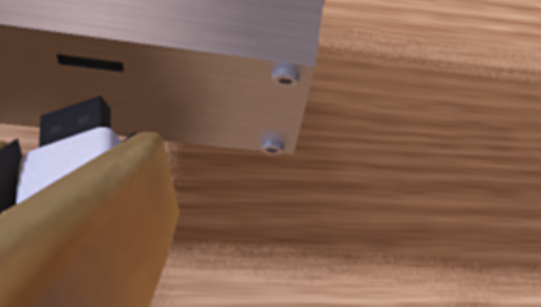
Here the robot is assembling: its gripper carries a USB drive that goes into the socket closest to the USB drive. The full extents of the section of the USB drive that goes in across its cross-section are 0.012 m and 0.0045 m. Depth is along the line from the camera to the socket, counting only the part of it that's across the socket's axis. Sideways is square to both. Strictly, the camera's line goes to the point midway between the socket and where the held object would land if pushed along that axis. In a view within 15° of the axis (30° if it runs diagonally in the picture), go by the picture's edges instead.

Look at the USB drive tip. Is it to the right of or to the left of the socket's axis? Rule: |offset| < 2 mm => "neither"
neither
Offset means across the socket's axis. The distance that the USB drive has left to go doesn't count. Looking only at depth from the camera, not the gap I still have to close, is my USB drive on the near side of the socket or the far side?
It's on the near side.
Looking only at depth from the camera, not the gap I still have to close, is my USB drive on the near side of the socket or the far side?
It's on the near side.
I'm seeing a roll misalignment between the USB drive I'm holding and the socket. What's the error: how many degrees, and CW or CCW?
23.7° CCW
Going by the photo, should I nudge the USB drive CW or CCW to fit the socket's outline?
Nudge it 23.7° CW.
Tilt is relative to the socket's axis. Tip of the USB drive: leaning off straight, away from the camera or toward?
Away
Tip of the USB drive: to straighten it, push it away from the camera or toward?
Toward
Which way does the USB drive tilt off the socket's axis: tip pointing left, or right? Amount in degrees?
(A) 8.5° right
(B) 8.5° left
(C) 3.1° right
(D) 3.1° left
B
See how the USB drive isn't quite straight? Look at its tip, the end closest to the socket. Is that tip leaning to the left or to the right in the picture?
Left
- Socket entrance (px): (90, 63)
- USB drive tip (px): (76, 111)
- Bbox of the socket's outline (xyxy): [55, 53, 124, 72]
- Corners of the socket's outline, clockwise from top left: (55, 53), (122, 62), (124, 72), (58, 64)
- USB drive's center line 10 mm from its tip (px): (75, 146)
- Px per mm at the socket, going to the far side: 2.0
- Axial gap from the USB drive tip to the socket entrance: 11.7 mm
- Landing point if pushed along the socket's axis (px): (89, 60)
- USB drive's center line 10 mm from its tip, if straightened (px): (63, 157)
